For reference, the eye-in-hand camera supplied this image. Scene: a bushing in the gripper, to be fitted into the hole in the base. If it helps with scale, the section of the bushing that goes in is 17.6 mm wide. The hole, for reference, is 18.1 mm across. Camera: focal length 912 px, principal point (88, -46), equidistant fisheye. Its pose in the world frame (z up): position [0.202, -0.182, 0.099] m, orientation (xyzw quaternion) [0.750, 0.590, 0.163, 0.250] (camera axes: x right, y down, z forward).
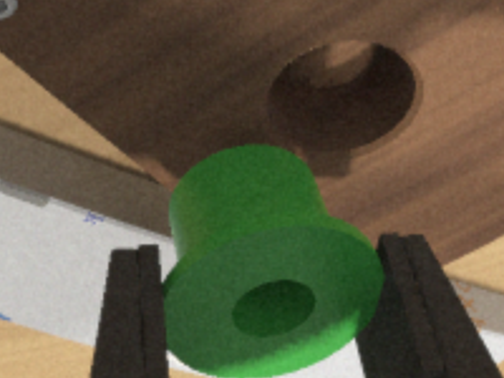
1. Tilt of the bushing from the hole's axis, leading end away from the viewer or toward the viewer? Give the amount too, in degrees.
Away, 7.1 degrees
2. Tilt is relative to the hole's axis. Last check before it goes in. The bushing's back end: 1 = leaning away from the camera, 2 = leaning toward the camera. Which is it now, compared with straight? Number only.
2
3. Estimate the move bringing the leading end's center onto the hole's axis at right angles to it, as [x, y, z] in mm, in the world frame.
[-5.9, 13.3, 0.0]
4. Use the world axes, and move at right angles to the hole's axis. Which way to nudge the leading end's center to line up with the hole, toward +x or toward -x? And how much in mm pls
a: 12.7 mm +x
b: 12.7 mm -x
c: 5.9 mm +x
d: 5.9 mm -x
d
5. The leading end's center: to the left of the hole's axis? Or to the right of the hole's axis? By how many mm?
Left, 13.3 mm
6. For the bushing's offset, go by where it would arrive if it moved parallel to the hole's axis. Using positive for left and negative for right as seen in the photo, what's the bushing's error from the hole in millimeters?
+13.3 mm
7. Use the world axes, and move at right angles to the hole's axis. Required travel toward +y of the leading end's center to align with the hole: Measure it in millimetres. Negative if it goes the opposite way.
13.3
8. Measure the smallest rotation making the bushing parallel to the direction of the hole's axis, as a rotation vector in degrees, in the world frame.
[8, 7, 0]
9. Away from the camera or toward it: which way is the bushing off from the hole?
away
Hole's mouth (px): (342, 104)
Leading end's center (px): (243, 204)
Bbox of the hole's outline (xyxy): [267, 45, 416, 156]
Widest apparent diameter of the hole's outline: 152 px
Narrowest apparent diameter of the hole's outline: 107 px
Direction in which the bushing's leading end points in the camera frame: [-0.06, -0.43, 0.90]
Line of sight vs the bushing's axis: 43.3 degrees
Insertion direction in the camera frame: [0.05, -0.57, 0.82]
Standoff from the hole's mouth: 7.7 mm
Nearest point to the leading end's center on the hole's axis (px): (353, 152)
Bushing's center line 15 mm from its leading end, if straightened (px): (252, 310)
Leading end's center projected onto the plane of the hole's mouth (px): (238, 155)
